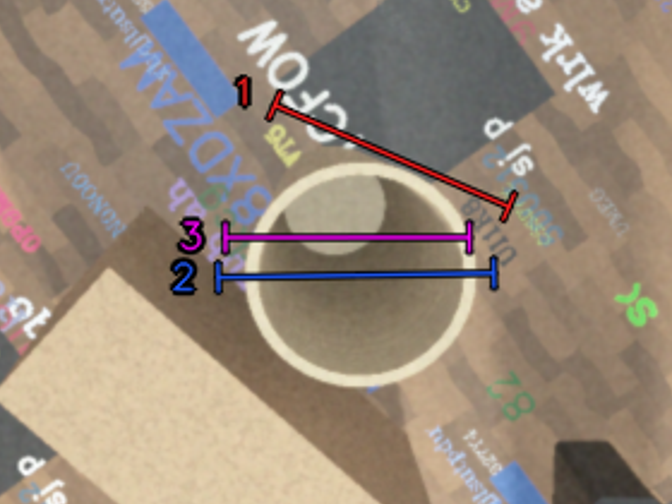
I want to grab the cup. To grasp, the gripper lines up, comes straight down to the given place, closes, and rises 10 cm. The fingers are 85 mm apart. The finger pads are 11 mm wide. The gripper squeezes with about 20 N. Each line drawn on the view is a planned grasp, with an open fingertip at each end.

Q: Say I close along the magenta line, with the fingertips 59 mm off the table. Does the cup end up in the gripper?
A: Yes.
